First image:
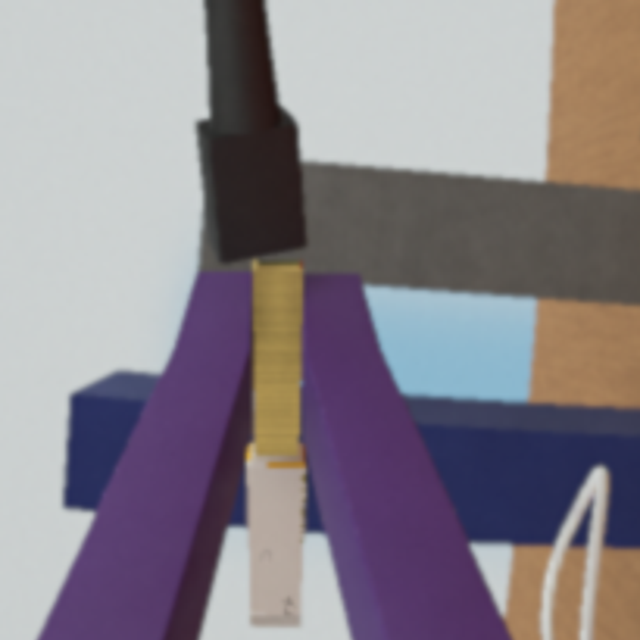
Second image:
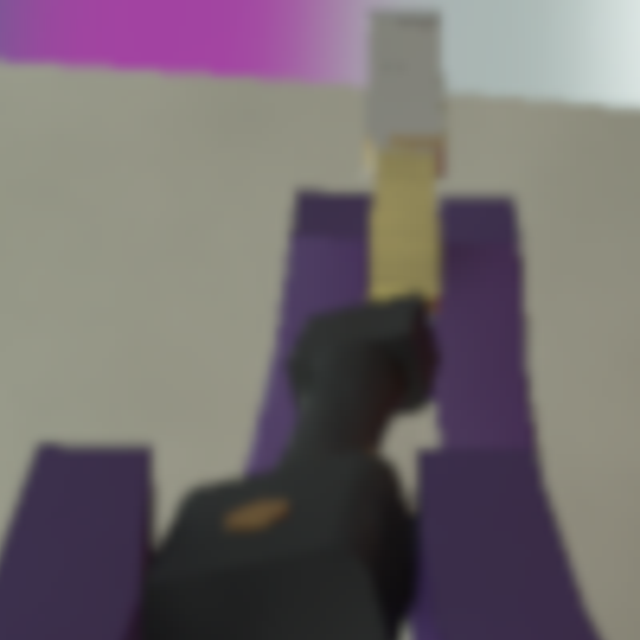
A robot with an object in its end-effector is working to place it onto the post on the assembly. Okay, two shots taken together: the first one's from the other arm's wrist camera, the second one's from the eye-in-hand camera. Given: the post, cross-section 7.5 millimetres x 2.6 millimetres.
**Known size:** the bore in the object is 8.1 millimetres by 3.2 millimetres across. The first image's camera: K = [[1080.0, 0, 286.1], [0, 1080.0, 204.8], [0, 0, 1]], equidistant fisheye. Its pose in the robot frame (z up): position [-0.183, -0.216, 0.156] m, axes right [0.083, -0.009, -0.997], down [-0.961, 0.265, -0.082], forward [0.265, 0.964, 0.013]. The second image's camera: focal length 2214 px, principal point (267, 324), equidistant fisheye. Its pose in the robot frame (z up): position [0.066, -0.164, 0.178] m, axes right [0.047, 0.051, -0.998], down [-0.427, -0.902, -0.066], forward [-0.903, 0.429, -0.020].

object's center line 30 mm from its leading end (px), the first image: (238, 45)
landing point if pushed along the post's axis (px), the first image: (257, 271)
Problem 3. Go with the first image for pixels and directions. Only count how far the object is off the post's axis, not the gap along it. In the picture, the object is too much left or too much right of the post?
Too much left
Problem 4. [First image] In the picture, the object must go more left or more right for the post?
More right
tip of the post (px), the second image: (403, 303)
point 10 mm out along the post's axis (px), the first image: (278, 208)
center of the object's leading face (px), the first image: (257, 245)
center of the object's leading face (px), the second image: (374, 337)
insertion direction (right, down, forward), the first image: [-0.01, 0.81, 0.58]
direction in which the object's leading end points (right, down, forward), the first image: [0.07, 0.91, 0.41]
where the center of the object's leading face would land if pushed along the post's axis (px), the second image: (375, 318)
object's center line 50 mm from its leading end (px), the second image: (320, 483)
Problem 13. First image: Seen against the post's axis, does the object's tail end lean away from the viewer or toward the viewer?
away
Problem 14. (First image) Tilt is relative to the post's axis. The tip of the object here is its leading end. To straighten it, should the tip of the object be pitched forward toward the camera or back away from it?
The tip should be pitched back away from the camera.
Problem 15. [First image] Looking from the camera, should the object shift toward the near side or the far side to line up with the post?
Far side
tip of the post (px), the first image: (278, 262)
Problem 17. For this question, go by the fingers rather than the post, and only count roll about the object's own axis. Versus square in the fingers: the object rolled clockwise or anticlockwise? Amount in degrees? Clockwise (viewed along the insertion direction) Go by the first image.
anticlockwise, 16°
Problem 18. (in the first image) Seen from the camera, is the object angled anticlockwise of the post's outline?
Yes
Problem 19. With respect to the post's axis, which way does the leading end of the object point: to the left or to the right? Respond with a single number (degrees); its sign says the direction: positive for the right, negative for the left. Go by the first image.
5
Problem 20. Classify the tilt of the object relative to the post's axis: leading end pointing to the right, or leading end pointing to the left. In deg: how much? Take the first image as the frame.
right, 5°
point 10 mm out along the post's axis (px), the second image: (403, 344)
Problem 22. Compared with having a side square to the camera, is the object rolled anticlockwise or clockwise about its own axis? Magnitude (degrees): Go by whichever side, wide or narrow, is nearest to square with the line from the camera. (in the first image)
anticlockwise, 13°
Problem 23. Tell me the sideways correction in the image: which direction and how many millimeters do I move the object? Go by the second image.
Right, 3.1 mm
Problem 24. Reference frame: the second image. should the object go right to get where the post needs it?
yes
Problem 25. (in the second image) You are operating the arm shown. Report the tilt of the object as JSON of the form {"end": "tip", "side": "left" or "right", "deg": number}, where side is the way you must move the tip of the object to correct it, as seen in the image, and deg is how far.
{"end": "tip", "side": "left", "deg": 5}
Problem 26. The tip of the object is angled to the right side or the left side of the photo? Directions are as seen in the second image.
It is angled to the right side.
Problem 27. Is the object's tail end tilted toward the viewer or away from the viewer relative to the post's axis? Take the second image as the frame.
toward
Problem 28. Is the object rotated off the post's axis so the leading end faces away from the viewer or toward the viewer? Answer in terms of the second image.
away
